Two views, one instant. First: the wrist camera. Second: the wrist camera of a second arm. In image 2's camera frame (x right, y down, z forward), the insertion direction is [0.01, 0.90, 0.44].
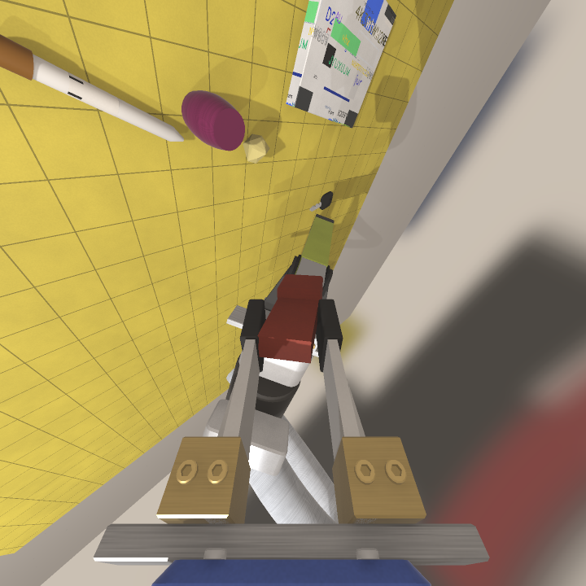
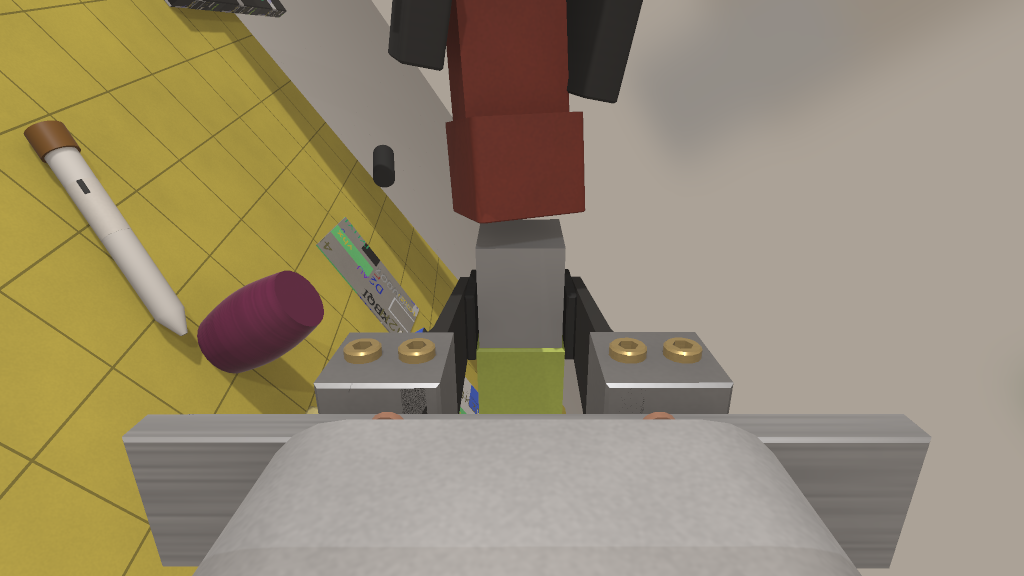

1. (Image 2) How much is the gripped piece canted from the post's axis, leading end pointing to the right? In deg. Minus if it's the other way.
3

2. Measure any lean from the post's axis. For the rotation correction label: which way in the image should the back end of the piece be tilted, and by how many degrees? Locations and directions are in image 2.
Right, 3°

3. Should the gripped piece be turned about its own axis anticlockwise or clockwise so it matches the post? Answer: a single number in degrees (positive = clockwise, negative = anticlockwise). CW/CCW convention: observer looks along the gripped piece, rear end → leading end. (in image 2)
20

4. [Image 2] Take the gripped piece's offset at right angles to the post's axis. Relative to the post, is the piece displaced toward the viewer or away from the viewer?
Away from the viewer

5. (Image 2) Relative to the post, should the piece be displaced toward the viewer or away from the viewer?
Toward the viewer

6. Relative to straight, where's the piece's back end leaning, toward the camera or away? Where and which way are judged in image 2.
It's leaning away from the camera.

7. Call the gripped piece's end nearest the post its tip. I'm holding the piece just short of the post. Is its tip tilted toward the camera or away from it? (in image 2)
Toward the camera.

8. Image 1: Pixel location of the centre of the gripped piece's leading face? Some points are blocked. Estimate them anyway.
(303, 292)

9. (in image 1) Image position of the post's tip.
(305, 291)

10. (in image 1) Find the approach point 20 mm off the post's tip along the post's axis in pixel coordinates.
(300, 309)

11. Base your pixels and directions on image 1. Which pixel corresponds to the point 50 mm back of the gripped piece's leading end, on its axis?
(288, 337)

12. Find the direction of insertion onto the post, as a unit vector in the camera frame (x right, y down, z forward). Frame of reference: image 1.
[0.20, -0.56, 0.80]

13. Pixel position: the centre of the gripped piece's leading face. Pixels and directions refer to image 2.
(515, 211)

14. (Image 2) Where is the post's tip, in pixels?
(520, 232)

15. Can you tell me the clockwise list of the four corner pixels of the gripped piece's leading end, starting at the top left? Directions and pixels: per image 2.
(451, 211), (544, 201), (588, 211), (479, 224)

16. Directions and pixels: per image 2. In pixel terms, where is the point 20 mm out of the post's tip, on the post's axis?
(520, 146)

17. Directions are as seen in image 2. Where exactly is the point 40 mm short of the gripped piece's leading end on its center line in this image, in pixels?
(504, 23)

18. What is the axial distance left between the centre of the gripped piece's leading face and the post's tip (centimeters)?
0.46 cm

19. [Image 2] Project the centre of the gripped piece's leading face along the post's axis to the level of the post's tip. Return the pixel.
(516, 230)

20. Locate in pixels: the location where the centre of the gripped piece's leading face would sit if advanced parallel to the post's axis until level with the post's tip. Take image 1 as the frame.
(304, 288)
